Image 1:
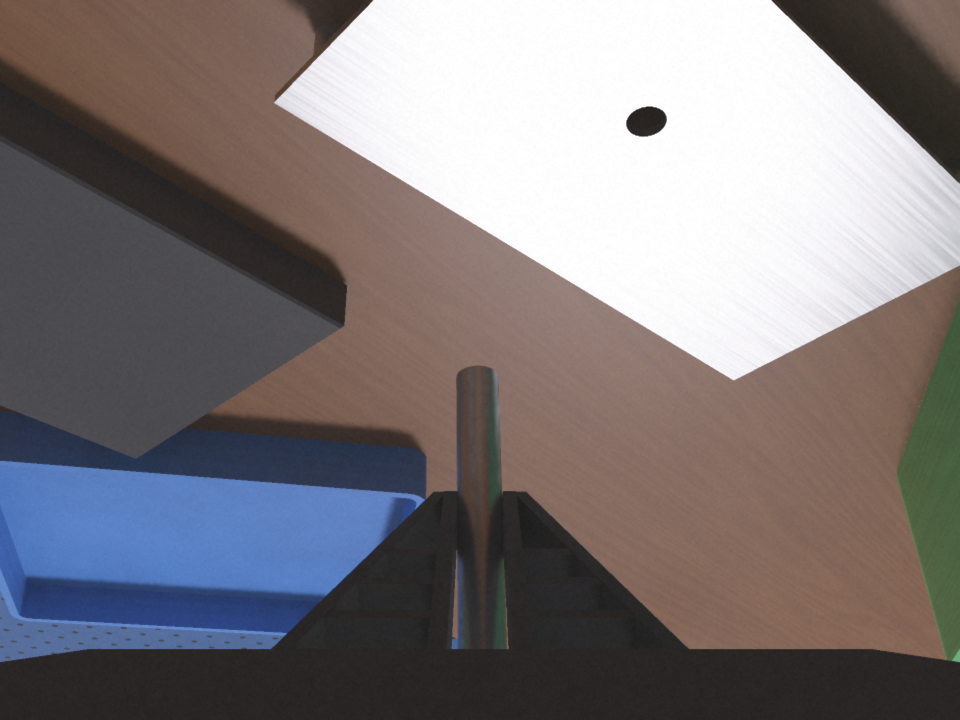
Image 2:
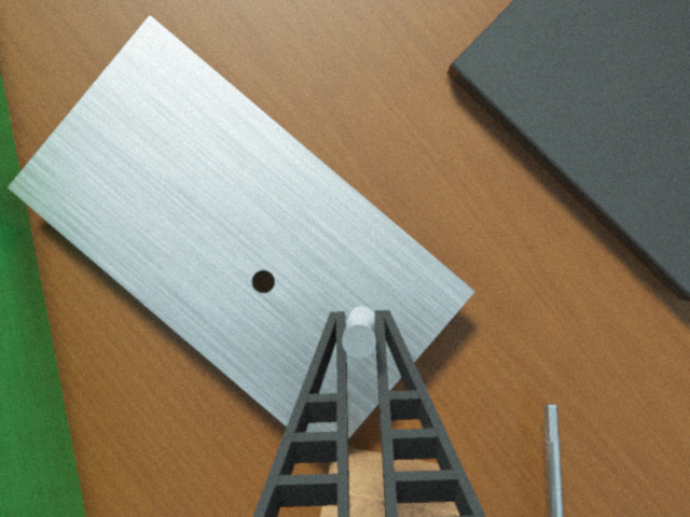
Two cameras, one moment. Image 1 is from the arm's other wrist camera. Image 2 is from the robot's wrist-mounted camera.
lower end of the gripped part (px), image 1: (477, 377)
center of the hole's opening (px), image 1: (646, 121)
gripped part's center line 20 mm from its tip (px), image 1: (480, 524)
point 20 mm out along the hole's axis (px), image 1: (660, 216)
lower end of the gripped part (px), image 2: (361, 319)
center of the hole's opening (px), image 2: (263, 281)
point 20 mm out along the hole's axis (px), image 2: (251, 285)
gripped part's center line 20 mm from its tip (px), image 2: (360, 329)
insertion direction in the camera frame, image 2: [0.03, -0.01, 1.00]
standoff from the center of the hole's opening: 5.21 cm
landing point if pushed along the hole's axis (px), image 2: (363, 301)
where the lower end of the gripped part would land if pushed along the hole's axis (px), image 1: (472, 92)

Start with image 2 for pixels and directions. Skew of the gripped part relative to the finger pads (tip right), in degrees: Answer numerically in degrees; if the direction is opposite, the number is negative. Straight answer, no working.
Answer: 1.0

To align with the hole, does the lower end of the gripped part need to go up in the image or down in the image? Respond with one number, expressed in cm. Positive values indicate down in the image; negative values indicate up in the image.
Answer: -0.53

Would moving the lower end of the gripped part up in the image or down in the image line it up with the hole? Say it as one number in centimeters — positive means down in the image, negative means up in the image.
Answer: -0.53

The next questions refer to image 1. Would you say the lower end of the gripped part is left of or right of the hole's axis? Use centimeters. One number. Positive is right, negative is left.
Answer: -2.63

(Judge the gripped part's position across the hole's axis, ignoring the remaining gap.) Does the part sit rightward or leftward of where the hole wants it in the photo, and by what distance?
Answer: Leftward, 26.3 mm

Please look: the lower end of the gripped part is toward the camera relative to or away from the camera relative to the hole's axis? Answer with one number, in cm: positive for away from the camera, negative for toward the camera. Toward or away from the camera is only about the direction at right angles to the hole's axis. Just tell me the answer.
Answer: -0.98

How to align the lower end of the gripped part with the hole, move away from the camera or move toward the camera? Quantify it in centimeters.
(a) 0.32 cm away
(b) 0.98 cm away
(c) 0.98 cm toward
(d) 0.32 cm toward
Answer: b
